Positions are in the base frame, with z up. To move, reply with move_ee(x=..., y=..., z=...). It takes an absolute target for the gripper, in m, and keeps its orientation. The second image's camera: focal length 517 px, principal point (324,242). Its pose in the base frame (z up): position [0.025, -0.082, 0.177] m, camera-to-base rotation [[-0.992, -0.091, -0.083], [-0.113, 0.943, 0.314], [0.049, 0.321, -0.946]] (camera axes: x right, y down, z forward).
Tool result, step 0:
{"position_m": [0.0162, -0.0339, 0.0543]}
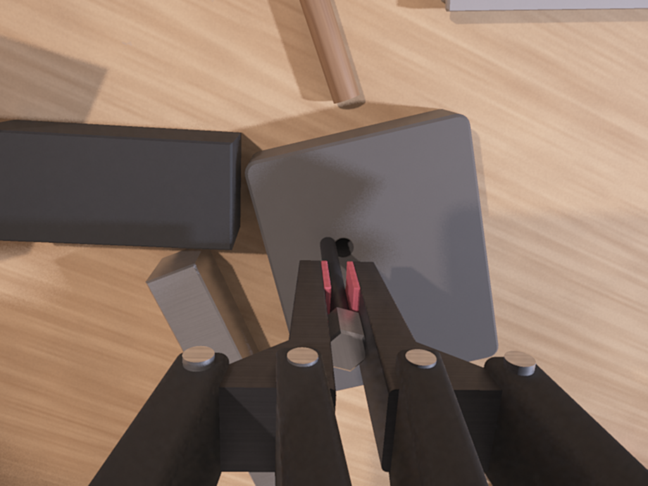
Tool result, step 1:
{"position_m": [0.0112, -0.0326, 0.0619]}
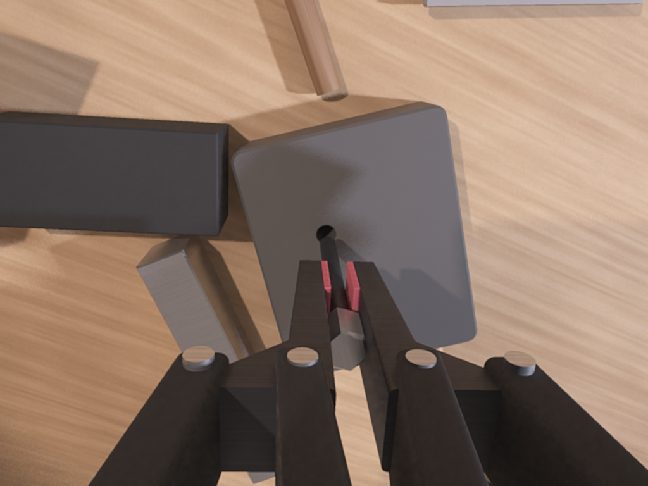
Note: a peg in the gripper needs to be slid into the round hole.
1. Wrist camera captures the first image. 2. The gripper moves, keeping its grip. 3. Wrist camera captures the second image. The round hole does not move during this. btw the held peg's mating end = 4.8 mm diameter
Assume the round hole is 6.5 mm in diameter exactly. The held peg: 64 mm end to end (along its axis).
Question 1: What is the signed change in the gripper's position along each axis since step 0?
[-0.0050, 0.0013, 0.0076]
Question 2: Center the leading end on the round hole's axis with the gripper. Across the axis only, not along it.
move_ee(x=0.0112, y=-0.0331, z=0.0619)
